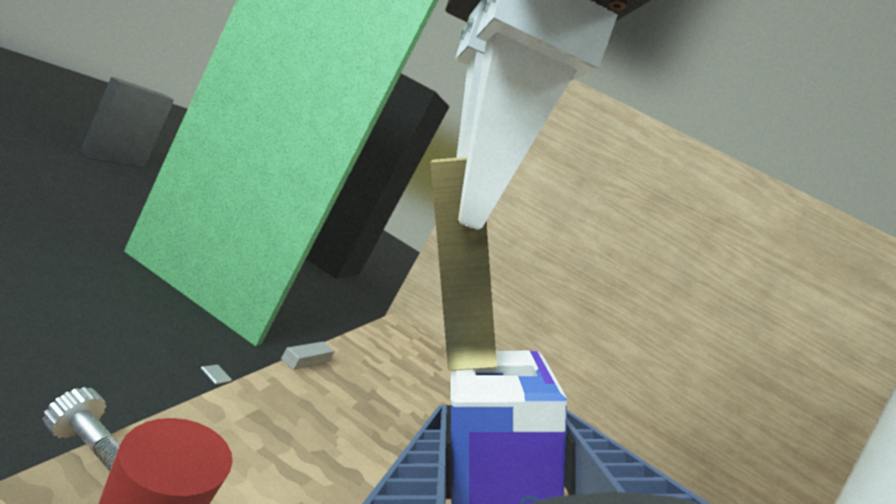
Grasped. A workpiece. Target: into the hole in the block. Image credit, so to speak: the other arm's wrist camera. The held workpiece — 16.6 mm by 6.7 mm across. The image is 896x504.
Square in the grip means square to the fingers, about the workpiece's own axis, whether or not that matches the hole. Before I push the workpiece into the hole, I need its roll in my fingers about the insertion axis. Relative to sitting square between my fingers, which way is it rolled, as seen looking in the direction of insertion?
Clockwise
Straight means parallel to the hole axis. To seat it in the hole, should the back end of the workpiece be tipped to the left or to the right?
right
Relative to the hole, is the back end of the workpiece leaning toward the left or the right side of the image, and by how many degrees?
Toward the left side, 5 degrees
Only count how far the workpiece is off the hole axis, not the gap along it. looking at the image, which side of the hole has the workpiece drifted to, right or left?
left
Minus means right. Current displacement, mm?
11.2 mm
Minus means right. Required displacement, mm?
-11.2 mm
